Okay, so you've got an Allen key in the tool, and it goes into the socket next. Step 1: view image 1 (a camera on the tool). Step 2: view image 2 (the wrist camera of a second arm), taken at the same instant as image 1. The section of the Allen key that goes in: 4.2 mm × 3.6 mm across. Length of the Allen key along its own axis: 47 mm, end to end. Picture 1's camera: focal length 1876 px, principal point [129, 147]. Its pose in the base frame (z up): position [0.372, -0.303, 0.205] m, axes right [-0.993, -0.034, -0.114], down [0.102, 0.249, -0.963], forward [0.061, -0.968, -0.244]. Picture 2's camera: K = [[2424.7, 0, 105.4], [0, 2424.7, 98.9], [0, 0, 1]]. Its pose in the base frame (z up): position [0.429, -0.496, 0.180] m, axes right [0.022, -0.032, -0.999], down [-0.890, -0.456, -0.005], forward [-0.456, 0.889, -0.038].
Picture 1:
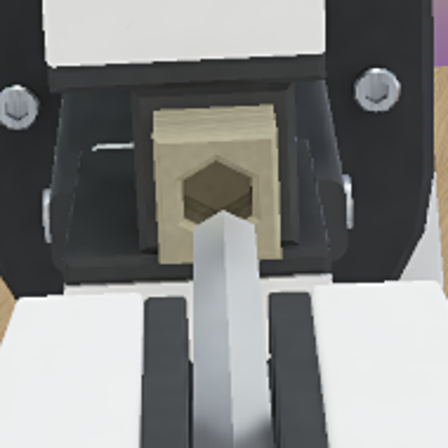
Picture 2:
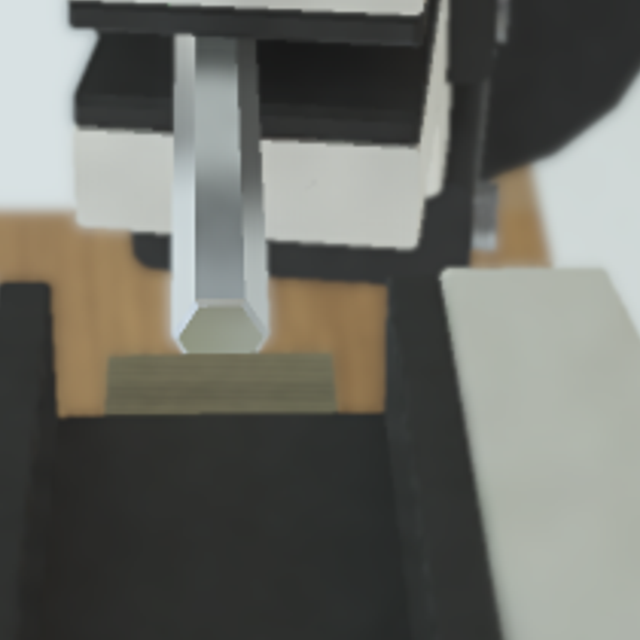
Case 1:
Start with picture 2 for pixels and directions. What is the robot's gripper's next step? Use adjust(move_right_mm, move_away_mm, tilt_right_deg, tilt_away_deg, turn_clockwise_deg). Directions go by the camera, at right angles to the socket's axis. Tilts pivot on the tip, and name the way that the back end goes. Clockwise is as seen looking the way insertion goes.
adjust(0.0, -0.3, 0, 0, 0)
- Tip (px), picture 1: [224, 241]
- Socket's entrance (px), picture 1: [217, 200]
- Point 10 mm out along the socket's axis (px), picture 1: [220, 258]
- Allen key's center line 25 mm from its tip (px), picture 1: [233, 431]
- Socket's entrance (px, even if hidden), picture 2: [221, 431]
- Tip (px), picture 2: [220, 338]
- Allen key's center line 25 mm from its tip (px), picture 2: [215, 70]
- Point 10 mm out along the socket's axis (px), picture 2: [218, 297]
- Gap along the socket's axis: 7.2 mm
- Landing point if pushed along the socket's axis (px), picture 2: [222, 437]
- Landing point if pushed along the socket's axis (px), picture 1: [222, 201]
